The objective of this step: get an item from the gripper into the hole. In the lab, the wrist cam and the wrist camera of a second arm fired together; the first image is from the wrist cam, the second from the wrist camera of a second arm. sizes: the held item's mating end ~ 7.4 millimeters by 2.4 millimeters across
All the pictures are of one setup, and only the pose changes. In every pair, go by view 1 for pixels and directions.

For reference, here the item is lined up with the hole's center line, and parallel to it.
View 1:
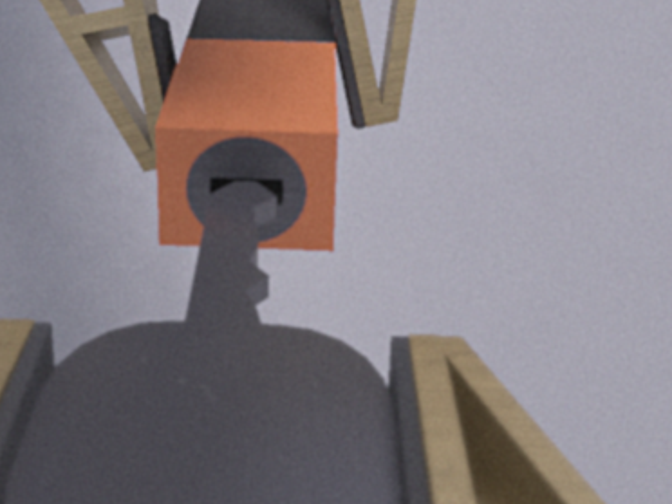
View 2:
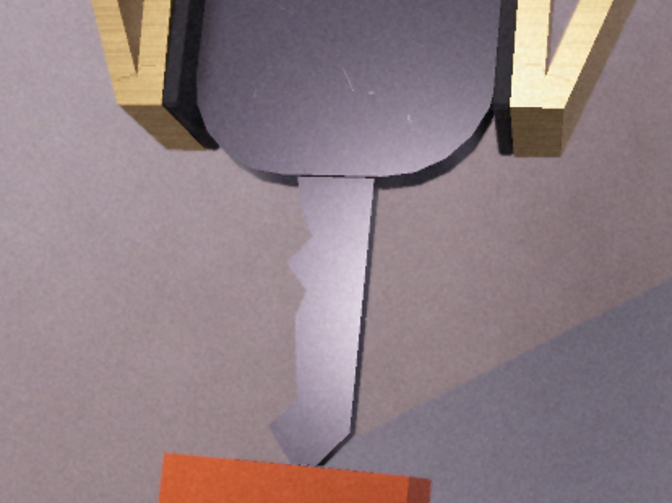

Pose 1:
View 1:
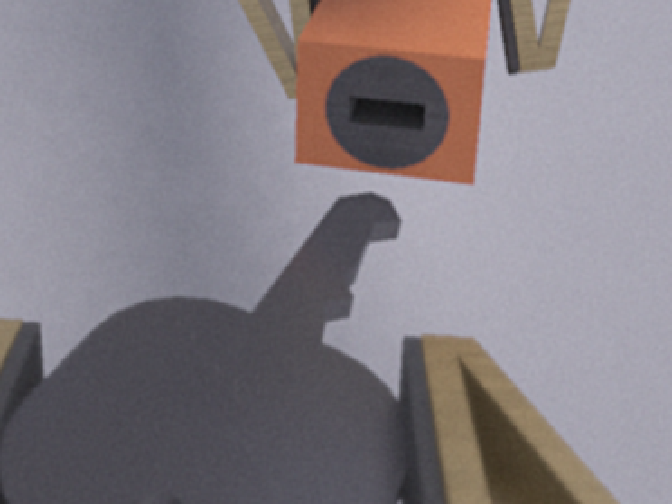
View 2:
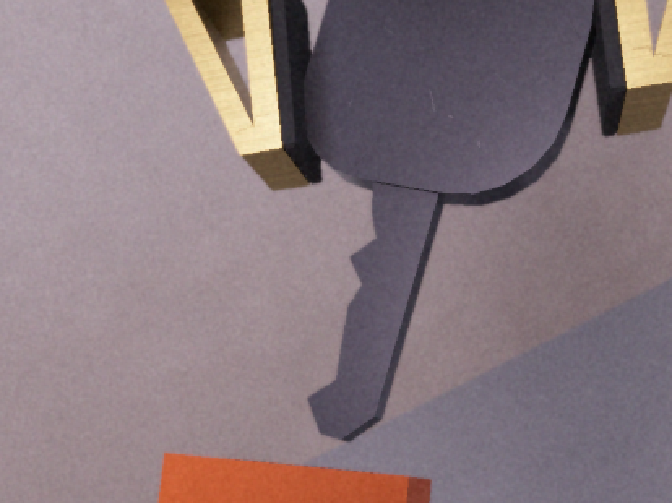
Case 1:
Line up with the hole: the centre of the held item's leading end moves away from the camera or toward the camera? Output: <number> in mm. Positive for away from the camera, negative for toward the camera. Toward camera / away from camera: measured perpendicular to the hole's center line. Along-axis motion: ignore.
-9.2
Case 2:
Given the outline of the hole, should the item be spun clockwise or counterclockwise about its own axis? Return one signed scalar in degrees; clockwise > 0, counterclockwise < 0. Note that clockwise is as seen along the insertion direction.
-8
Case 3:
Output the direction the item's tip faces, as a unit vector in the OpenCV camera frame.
[0.41, -0.30, 0.86]
